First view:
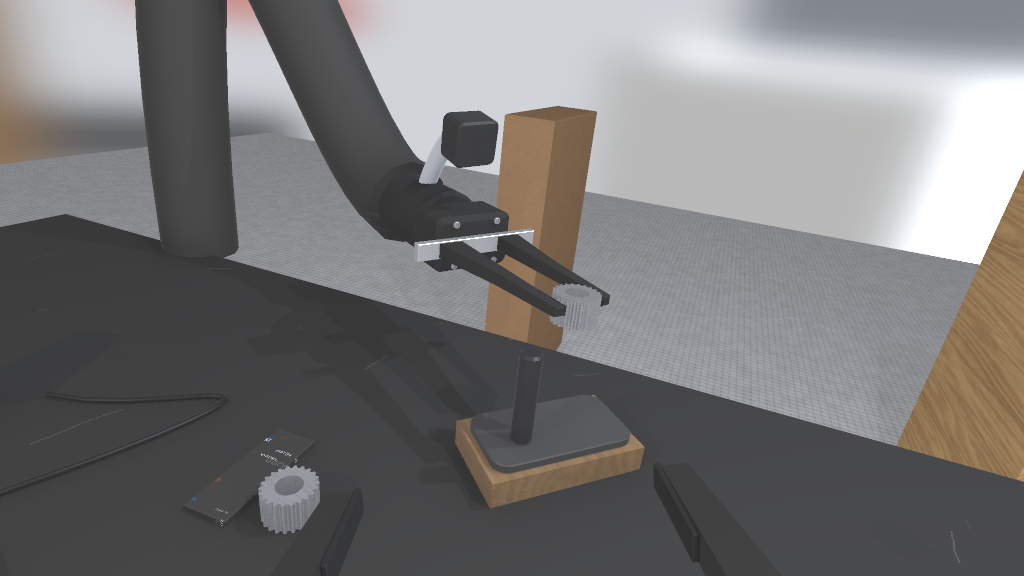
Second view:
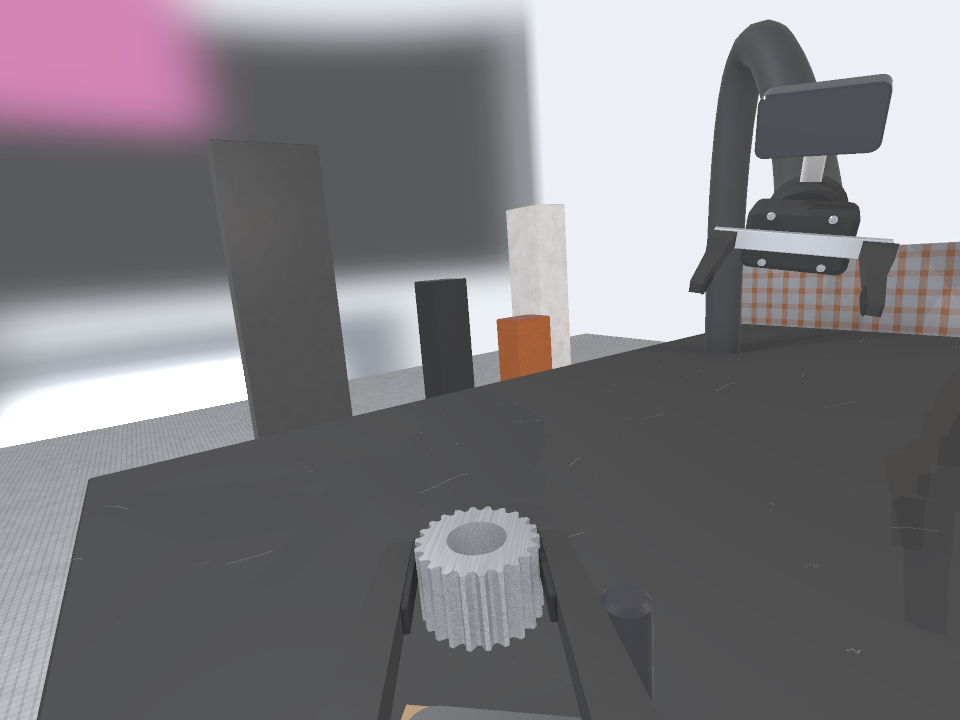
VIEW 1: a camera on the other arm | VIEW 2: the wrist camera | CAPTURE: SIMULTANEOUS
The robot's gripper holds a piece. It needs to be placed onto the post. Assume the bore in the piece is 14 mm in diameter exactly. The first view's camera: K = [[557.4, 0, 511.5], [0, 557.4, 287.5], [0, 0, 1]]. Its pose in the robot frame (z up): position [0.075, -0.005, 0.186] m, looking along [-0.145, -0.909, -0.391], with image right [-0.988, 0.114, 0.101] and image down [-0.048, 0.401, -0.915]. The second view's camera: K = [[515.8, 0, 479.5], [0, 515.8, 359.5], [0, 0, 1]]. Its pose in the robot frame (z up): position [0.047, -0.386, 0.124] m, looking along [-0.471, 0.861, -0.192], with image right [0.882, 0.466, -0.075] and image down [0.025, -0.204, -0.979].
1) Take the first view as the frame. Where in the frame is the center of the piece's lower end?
[573, 320]
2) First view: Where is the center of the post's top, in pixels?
[532, 352]
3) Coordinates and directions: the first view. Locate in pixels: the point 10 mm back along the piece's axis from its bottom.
[575, 305]
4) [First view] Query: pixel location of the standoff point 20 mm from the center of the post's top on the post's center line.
[536, 319]
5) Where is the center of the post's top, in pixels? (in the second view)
[625, 595]
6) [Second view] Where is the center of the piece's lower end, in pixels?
[482, 605]
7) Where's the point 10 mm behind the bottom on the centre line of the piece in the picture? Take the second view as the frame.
[479, 567]
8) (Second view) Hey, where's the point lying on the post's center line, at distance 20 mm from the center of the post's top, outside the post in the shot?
[624, 524]
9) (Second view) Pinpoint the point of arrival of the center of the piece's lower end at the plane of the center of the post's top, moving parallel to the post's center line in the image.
[485, 632]
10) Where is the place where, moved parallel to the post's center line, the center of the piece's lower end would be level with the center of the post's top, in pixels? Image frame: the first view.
[571, 331]
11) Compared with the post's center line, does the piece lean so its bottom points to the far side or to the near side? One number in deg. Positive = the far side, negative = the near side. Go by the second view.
1
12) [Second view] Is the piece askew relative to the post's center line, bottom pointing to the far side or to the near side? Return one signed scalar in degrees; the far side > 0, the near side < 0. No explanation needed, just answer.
1
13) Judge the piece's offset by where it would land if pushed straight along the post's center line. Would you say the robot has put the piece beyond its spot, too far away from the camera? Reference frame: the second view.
No
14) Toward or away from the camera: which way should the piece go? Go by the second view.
Away from the camera
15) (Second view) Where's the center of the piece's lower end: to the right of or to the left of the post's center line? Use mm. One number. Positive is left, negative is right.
35.2
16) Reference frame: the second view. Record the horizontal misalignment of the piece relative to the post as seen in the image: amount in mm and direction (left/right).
35.2 mm left
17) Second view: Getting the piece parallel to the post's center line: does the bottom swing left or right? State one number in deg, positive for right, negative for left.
0
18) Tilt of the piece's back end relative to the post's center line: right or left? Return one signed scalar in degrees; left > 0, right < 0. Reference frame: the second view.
0
